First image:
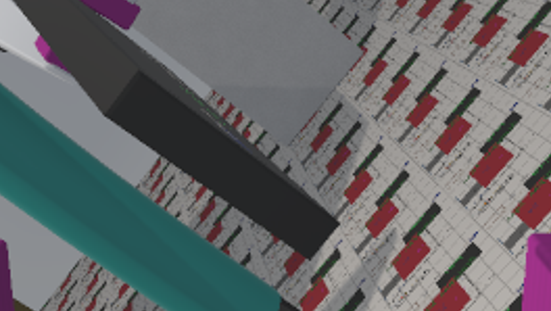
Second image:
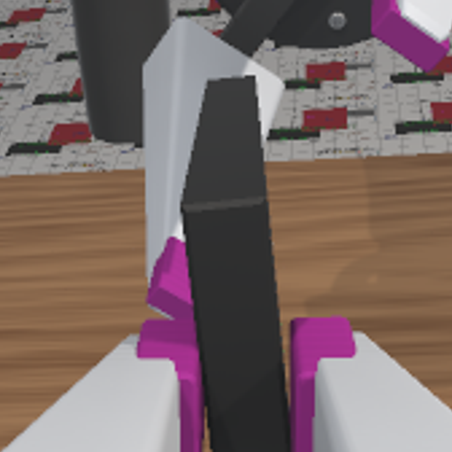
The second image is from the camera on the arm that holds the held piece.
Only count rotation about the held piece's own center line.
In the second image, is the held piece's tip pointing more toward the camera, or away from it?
away

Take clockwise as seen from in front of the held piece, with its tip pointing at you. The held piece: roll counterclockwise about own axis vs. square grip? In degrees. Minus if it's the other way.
-5.4

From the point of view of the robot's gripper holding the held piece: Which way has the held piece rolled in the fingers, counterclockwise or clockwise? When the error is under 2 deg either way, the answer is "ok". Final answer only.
counterclockwise

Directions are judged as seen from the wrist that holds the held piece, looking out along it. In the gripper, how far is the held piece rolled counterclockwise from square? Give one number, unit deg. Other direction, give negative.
+5.4
